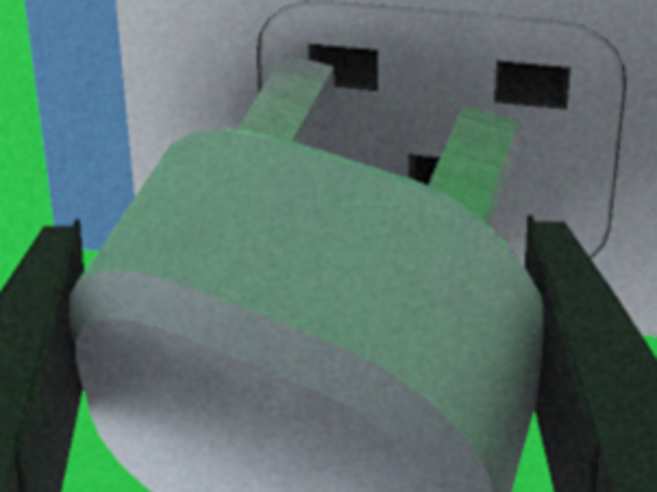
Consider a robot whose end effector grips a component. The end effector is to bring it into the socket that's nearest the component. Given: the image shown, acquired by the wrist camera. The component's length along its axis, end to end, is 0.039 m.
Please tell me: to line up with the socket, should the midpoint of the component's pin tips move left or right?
right
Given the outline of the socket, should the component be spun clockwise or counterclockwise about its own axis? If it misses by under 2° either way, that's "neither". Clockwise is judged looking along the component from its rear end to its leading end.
neither
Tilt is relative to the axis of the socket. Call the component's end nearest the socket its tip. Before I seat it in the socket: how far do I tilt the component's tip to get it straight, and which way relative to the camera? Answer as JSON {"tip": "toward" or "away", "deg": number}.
{"tip": "away", "deg": 9}
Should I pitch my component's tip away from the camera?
Yes.
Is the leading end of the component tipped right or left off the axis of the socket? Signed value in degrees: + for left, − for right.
-14
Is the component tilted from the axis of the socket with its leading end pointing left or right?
right
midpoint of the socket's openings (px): [434, 140]
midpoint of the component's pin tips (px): [399, 152]
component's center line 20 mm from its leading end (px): [334, 292]
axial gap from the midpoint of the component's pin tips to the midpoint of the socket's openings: 2.6 mm
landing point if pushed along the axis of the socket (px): [401, 137]
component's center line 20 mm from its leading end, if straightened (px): [382, 286]
